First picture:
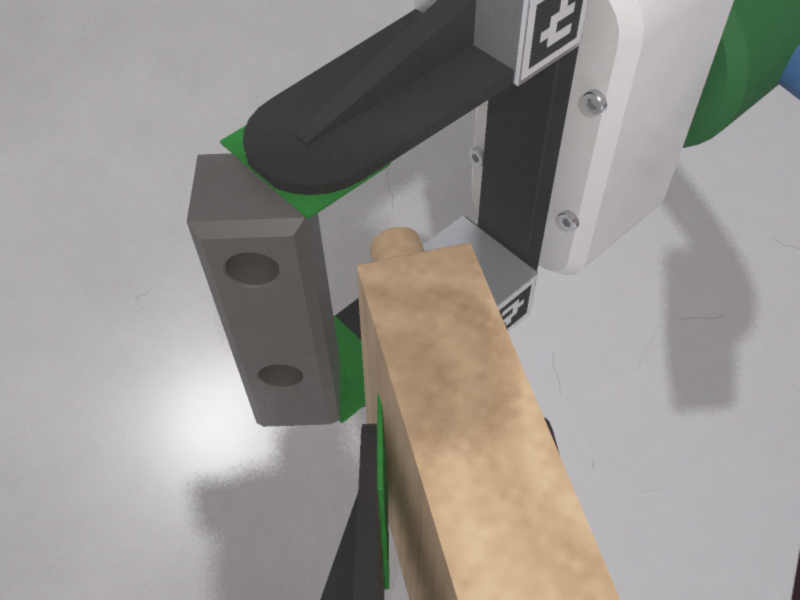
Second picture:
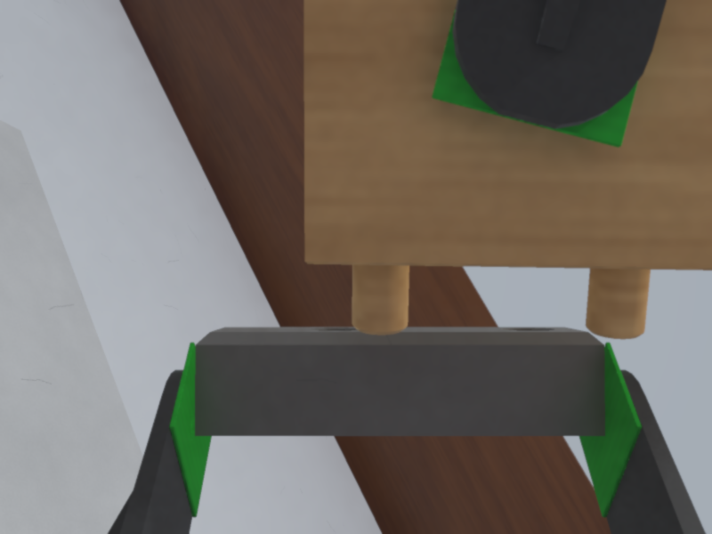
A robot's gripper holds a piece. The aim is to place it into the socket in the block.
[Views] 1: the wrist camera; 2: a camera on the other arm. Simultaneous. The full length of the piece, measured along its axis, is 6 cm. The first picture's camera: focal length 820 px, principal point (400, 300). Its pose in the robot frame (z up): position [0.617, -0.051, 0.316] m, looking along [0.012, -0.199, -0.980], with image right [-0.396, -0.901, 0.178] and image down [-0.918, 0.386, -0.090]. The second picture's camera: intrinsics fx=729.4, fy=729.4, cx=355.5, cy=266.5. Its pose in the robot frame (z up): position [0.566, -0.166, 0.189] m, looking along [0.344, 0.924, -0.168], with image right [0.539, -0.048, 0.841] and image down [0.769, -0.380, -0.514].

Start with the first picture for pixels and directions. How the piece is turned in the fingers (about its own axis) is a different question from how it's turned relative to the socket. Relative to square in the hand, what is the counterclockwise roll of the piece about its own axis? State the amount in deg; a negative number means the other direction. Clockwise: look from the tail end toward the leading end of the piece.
-1

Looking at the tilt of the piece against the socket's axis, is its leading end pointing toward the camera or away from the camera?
Away

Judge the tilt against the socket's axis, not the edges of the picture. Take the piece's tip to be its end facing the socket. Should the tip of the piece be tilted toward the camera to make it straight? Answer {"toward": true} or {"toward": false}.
{"toward": true}

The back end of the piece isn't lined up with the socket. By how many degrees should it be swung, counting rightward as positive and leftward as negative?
-13°

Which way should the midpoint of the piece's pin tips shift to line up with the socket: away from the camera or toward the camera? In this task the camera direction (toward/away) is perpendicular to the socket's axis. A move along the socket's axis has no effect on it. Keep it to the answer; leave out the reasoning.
Away

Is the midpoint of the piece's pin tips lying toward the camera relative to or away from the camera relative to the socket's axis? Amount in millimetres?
9.0 mm toward

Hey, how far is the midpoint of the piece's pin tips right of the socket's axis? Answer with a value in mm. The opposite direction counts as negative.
21.0

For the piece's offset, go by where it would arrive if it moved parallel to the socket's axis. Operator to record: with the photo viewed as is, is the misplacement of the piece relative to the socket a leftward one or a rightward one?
Rightward

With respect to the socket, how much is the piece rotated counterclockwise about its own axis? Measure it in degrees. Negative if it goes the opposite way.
-1

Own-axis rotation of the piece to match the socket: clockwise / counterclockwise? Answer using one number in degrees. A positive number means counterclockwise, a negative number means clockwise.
1
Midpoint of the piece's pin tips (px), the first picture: (394, 307)
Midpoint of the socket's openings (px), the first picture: (267, 328)
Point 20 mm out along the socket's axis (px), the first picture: (259, 434)
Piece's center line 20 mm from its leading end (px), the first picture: (427, 410)
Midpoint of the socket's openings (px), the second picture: (431, 329)
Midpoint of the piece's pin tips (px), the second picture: (496, 330)
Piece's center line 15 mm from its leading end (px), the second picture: (502, 222)
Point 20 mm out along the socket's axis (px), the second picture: (431, 210)
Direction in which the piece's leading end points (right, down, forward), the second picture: [-0.01, 0.98, 0.21]
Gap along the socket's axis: 1.2 mm
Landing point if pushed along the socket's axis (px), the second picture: (496, 338)
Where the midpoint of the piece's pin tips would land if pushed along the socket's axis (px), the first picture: (393, 301)
